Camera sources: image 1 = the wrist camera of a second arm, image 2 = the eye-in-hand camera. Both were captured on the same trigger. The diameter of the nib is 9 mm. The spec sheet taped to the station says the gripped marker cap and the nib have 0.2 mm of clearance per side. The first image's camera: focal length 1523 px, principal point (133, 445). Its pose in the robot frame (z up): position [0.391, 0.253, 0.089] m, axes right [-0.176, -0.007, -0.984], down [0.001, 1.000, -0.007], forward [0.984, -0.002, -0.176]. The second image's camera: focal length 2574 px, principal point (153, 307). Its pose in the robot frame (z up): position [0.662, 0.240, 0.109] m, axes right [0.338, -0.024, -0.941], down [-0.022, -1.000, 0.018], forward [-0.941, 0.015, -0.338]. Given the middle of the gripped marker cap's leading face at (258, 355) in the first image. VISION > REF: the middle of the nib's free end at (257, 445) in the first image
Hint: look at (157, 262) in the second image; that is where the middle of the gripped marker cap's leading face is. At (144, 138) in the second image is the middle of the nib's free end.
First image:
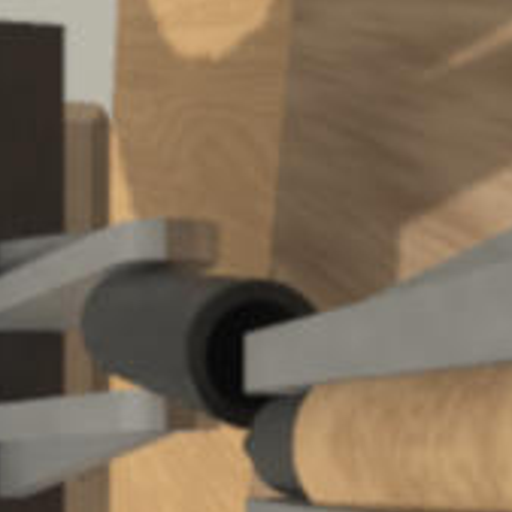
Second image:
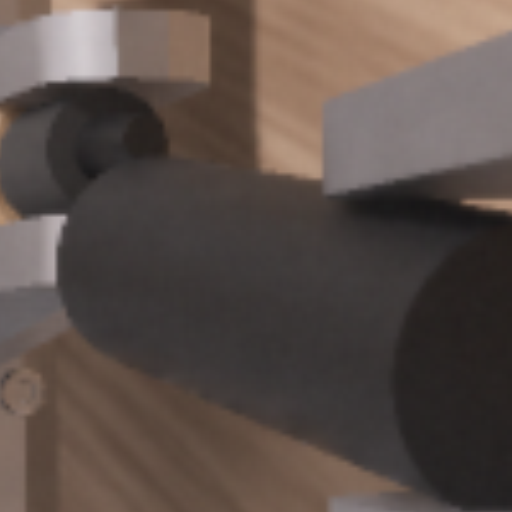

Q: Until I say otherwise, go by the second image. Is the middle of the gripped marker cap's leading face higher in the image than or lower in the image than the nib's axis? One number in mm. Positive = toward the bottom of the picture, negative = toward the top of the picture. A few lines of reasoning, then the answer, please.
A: Leading end at (157, 262), nib at (144, 138)
Gap along the axis ≈ 1.0 mm
Pushed straight on, it lands at (153, 263)
Its miss has a component of 123.6 px toward the bottom of the picture
Scale that way ≈ 16.5 px/mm
Offset = 123.6 / 16.5 = 7.5 mm
Answer: 7.5

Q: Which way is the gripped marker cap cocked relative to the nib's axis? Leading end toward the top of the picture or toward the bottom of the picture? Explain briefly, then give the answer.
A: Leading end at (157, 262)
30 mm back along its center line: (346, 318)
If it were straight, that would be at (317, 239)
The difference has a component of 83.5 px toward the bottom of the picture
At about 20.34 px/mm, that's 83.5 / 20.34 = 4.1 mm
Its rear end leans asin(4.1 / 30) = 8° that way, so its leading end points toward the top of the picture
Answer: Up

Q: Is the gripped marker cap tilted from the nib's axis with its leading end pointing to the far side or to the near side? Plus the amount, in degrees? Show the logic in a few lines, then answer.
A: Leading end at (157, 262)
30 mm back along its center line: (346, 318)
If it were straight, that would be at (317, 239)
The difference has a component of 12.0 px to the far side
At about 19.3 px/mm, that's 12.0 / 19.3 = 0.6 mm
Its rear end leans asin(0.6 / 30) = 1° that way, so its leading end points to the near side
Answer: 1 deg to the near side
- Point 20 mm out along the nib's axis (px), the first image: (188, 445)
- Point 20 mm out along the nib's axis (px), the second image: (241, 106)
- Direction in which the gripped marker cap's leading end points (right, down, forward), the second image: [-0.31, -0.11, 0.95]
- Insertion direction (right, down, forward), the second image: [-0.26, 0.02, 0.97]
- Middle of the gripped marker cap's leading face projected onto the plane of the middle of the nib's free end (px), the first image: (262, 355)

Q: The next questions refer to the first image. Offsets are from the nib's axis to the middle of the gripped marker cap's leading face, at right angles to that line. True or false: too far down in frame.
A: False

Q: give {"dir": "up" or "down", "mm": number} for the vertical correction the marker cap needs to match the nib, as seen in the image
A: {"dir": "down", "mm": 7.5}
